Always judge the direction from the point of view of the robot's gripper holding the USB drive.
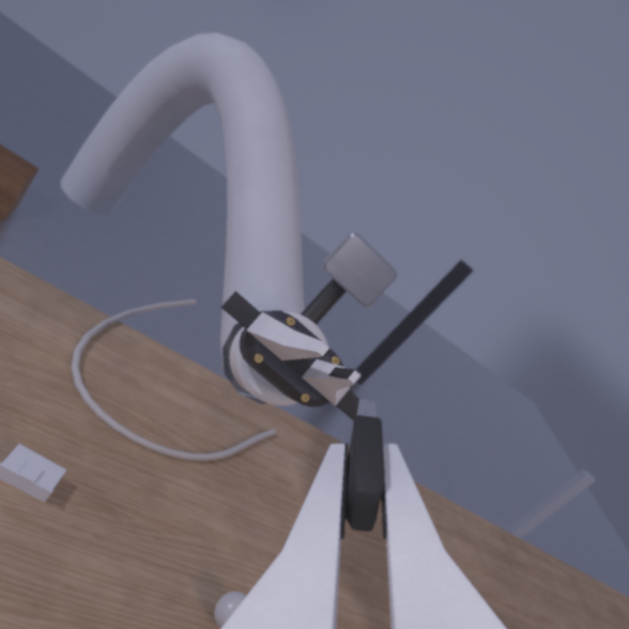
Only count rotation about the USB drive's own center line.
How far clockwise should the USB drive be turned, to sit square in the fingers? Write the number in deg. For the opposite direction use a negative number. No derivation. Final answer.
-8
